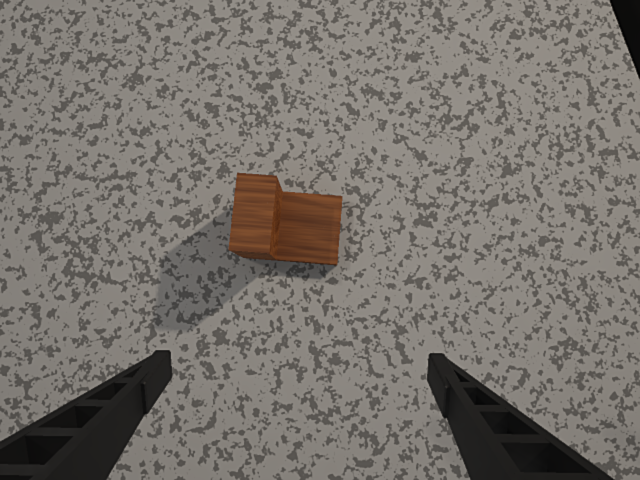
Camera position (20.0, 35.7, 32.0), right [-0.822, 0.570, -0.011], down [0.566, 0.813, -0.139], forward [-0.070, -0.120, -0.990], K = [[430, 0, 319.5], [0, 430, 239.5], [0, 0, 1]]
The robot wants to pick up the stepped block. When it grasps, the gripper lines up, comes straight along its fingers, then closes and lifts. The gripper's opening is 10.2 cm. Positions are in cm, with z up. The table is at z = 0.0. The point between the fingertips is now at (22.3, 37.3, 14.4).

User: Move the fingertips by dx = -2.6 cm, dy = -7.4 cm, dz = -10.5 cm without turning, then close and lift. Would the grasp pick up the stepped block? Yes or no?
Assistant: Yes

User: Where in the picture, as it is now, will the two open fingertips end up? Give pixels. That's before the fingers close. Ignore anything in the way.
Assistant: (201, 224) and (354, 225)

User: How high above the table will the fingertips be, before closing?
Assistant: 3.9 cm
